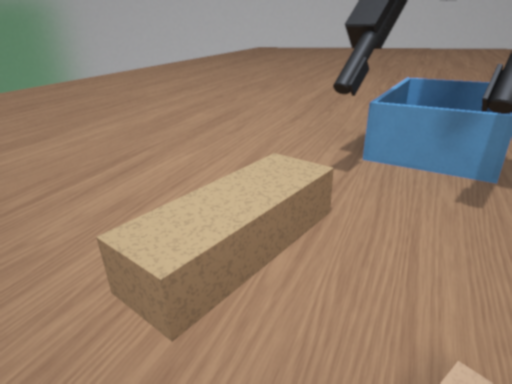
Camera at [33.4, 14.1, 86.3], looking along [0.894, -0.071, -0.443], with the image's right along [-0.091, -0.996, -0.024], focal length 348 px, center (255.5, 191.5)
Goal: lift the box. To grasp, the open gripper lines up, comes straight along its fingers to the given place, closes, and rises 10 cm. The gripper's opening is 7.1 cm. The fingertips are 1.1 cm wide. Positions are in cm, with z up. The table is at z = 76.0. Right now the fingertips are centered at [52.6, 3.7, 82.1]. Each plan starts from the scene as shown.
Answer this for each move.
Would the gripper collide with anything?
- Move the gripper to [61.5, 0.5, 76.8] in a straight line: Yes
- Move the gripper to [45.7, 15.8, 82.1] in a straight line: No
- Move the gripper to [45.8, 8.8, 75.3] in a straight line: Yes
